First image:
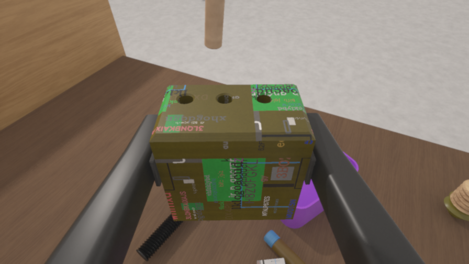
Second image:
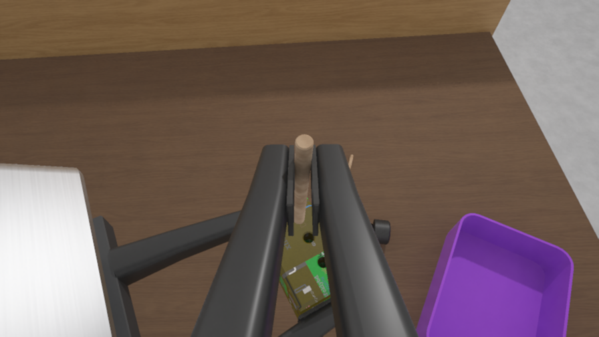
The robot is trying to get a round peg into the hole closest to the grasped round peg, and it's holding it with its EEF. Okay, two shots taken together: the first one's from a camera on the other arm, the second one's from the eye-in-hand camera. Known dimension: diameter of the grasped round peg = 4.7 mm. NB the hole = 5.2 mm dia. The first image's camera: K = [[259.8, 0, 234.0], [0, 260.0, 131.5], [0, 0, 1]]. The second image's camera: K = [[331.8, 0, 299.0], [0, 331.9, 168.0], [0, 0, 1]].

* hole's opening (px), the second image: (308, 237)
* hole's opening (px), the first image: (224, 98)
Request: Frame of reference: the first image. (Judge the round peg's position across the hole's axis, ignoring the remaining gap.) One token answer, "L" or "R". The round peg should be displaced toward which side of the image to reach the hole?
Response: R
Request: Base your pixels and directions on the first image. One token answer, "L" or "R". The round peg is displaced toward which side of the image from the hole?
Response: L
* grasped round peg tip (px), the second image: (298, 218)
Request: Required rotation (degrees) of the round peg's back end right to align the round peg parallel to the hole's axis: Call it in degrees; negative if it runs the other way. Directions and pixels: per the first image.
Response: -6
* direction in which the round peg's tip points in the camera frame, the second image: [-0.03, 0.46, 0.89]
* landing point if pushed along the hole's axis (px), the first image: (216, 104)
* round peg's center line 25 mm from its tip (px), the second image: (300, 195)
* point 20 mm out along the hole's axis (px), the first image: (222, 39)
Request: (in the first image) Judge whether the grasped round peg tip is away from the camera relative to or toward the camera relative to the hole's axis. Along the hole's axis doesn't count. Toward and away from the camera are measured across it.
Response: toward
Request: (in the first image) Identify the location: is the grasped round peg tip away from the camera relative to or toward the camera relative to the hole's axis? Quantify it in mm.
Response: toward, 3.4 mm
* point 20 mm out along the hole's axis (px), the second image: (309, 219)
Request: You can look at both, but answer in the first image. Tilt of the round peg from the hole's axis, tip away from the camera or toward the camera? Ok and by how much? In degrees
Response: away, 1 degree
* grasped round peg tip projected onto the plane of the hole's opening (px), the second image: (299, 236)
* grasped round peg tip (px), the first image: (213, 45)
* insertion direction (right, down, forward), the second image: [0.01, 0.54, 0.84]
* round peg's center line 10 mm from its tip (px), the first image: (214, 7)
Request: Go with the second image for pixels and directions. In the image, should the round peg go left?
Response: No
